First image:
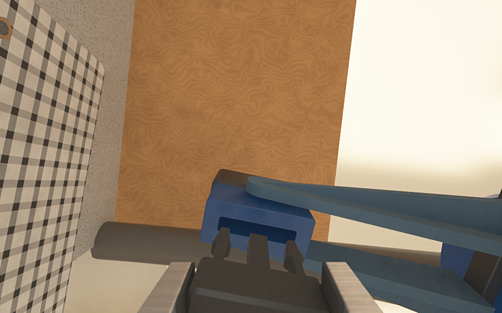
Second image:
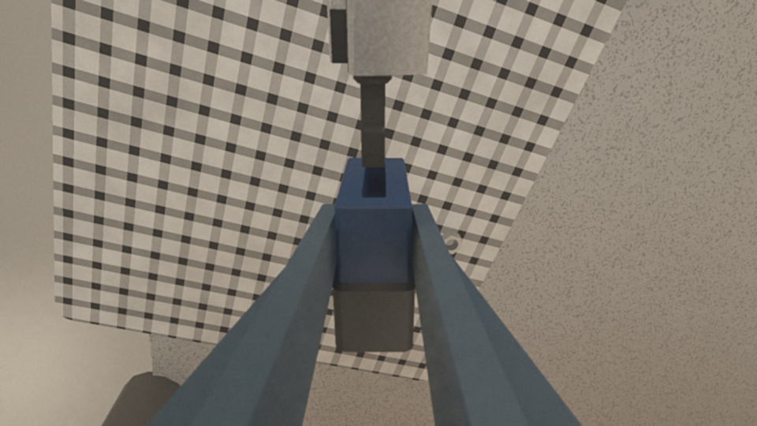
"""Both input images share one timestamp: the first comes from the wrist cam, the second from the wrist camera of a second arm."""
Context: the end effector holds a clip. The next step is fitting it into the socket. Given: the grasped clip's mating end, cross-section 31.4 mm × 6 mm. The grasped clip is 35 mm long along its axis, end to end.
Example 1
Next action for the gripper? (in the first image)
It's lined up and straight, so slide it straight in.

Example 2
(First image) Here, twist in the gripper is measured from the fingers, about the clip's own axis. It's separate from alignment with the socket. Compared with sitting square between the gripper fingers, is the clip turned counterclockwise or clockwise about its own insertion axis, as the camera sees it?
Clockwise

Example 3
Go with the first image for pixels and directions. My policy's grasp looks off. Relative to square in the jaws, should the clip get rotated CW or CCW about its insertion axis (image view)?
CCW

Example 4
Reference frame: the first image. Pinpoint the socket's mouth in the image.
(257, 231)

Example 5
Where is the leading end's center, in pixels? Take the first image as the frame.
(257, 241)

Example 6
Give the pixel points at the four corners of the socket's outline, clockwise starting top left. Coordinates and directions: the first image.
(219, 216), (297, 231), (293, 245), (216, 230)

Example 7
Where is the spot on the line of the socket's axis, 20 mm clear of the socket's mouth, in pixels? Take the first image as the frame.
(257, 261)

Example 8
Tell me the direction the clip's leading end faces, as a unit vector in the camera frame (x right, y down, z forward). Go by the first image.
[0.01, -0.19, 0.98]

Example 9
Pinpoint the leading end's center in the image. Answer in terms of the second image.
(374, 152)

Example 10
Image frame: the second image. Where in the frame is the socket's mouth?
(374, 178)

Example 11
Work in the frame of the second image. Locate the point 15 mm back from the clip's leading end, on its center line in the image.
(374, 98)

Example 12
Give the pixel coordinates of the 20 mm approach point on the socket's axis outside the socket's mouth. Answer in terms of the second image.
(374, 108)

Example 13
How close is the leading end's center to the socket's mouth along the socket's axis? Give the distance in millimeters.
7.6 mm

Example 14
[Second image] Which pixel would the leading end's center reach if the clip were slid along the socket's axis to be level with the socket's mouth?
(374, 177)

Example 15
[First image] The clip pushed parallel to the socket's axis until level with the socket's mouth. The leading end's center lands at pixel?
(256, 231)
